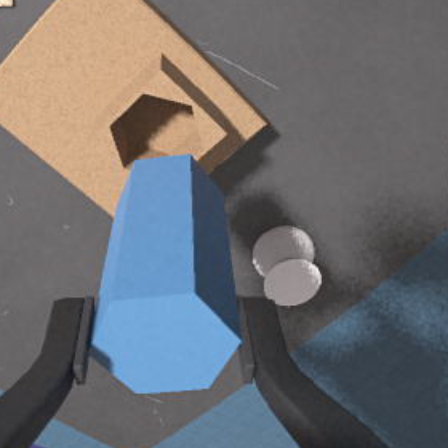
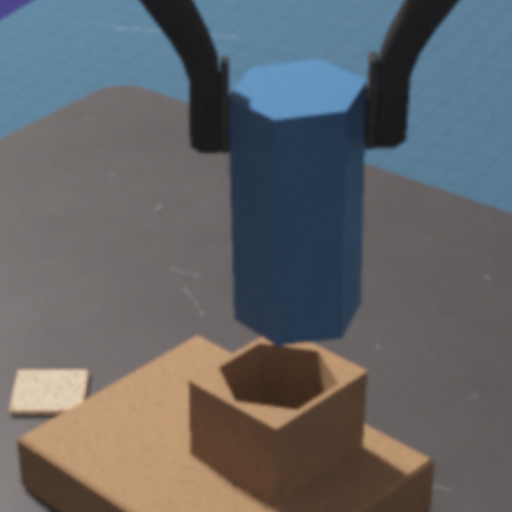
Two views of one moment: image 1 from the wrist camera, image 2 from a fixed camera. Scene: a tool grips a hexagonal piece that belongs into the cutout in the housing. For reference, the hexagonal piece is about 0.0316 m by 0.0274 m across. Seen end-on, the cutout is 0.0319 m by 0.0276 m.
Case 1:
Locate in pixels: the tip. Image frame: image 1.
(169, 198)

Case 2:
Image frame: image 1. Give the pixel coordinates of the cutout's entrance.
(156, 137)

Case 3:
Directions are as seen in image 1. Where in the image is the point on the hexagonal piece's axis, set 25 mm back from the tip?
(167, 247)

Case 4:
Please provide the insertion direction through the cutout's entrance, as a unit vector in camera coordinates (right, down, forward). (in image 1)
[0.01, -0.57, 0.82]

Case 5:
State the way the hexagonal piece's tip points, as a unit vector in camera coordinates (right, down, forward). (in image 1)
[0.03, -0.58, 0.81]

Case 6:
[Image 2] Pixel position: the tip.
(297, 311)

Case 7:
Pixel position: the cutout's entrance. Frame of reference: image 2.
(277, 375)

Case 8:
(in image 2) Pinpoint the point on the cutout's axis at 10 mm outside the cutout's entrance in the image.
(278, 344)

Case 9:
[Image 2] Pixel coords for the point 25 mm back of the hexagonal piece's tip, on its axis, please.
(297, 224)

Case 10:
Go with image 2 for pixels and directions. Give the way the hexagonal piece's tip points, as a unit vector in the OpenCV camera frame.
[0.11, 0.81, 0.57]

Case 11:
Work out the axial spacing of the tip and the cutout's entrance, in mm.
25.8

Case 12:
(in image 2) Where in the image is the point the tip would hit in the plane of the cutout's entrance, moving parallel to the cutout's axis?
(295, 395)

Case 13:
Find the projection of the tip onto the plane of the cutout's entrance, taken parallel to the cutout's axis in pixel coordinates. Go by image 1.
(168, 162)

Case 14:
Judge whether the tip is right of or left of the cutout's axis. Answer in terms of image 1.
right

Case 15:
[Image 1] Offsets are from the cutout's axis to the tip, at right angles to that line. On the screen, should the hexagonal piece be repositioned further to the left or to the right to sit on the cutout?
It should be repositioned further to the left.

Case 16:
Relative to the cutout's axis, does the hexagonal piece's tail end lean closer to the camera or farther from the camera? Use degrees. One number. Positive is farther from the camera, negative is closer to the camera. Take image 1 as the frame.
+1

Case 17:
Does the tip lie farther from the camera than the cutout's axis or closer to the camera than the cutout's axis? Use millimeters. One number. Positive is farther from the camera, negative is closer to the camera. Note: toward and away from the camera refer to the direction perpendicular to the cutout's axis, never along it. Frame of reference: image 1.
+8.8

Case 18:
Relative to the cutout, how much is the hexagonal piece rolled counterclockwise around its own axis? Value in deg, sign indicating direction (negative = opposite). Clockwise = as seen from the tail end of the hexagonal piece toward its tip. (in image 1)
+23

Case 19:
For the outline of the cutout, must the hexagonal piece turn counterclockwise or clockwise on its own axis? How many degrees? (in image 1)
23° clockwise
